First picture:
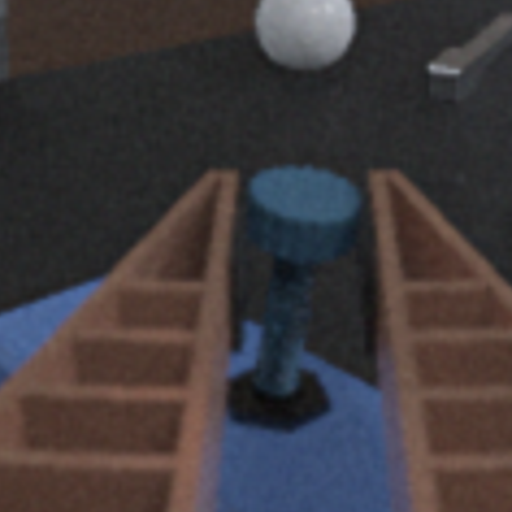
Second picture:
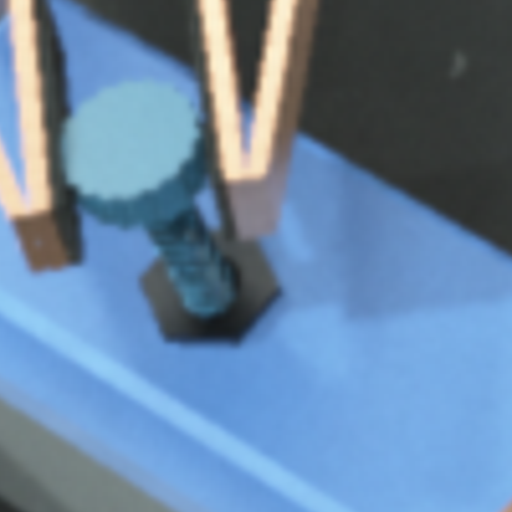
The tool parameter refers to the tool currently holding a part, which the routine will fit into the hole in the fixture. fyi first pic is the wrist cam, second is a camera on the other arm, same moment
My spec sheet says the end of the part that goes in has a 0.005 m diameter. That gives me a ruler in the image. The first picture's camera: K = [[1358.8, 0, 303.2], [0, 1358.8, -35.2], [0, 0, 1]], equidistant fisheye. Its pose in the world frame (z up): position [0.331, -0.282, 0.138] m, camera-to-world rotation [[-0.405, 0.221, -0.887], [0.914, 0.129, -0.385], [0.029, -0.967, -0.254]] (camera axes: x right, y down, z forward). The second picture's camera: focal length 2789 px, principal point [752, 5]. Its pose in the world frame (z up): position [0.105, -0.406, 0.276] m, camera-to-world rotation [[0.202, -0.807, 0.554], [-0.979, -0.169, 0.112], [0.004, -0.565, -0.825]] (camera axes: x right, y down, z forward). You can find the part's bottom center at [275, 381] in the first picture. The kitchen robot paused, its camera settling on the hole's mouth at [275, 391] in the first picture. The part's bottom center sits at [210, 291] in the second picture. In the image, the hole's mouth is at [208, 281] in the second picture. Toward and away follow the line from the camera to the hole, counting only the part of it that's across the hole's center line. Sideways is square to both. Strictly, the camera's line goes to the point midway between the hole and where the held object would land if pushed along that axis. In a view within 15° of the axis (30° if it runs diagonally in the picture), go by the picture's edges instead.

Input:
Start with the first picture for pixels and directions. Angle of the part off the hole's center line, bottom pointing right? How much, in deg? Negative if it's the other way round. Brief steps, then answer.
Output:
Bottom at [275, 381]
20 mm back along its center line: [300, 230]
If it were straight, that would be at [279, 222]
The difference has a component of 21.5 px right
At about 9.49 px/mm, that's 21.5 / 9.49 = 2.3 mm
Its top leans asin(2.3 / 20) = 7° that way, so its bottom points left
Answer: -7

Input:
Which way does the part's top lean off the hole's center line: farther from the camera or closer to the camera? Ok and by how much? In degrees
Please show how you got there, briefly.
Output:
If it were straight, the part would be seen about 58° from end-on
It's seen about 54° from end-on
Its top leans 58 - 54 = 4° closer to the camera, so its bottom points farther from the camera
Answer: closer, 4°
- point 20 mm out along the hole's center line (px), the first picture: [279, 231]
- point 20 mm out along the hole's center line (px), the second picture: [171, 166]
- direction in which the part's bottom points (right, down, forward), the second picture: [0.12, 0.60, 0.79]
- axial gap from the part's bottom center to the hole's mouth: 0.5 mm
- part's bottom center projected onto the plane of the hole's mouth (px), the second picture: [211, 294]
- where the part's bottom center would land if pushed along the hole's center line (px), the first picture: [275, 385]
